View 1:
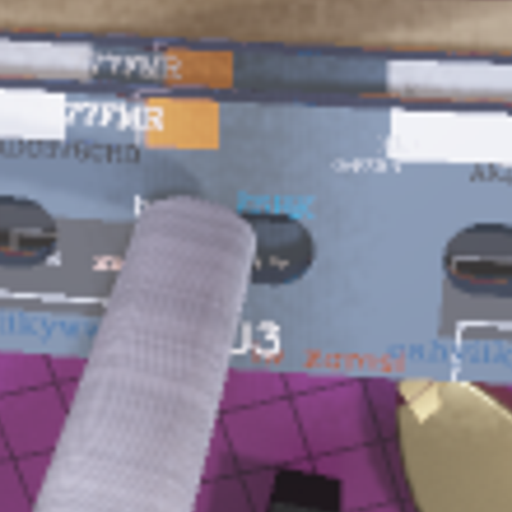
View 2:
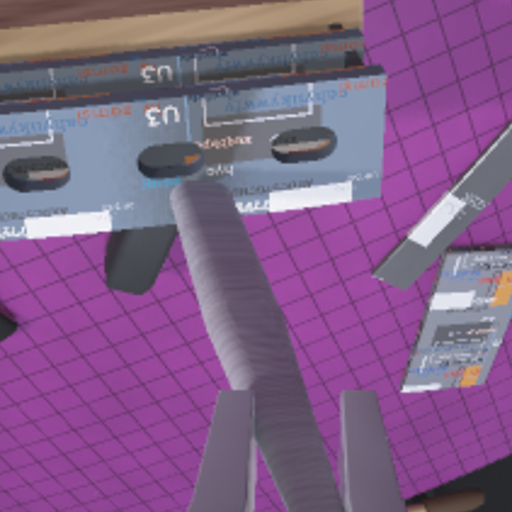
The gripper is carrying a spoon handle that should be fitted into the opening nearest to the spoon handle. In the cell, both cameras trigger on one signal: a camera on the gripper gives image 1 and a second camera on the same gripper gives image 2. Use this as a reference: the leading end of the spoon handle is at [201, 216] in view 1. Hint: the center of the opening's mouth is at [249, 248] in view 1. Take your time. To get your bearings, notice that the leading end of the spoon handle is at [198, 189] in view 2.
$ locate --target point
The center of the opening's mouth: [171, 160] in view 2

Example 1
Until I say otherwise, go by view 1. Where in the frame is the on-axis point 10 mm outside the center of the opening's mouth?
[242, 283]
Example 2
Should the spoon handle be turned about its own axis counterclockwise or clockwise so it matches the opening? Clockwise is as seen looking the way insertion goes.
counterclockwise
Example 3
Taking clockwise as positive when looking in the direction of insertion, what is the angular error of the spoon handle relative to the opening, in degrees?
10°
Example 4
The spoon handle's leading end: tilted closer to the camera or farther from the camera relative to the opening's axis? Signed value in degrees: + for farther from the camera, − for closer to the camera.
-10
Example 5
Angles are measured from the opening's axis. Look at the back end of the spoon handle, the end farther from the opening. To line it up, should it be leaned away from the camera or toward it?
Toward it
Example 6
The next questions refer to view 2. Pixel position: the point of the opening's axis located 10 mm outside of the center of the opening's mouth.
[174, 186]
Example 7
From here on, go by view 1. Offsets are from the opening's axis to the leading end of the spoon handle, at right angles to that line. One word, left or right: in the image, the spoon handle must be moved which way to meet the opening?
right
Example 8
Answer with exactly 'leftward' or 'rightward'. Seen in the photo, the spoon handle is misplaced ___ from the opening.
leftward
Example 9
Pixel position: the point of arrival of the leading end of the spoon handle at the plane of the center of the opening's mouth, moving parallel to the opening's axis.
[205, 201]
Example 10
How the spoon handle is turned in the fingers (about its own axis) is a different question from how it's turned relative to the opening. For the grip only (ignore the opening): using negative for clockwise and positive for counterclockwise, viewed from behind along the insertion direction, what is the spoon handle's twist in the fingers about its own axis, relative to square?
-8°
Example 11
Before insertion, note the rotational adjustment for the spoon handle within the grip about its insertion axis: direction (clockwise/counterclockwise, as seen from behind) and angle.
Counterclockwise, 8°
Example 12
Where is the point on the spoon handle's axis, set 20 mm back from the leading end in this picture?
[172, 315]
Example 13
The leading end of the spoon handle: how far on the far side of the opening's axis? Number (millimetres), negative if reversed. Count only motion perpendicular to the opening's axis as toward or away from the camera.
-4.8
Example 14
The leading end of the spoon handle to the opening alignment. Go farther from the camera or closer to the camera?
farther
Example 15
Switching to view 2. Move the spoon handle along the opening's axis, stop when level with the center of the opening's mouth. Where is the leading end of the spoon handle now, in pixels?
[196, 178]
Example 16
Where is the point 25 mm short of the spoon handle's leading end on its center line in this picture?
[217, 243]
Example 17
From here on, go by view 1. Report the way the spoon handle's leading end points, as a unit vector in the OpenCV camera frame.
[0.25, -0.40, 0.88]
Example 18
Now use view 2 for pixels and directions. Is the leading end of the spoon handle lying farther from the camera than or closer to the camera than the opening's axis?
farther
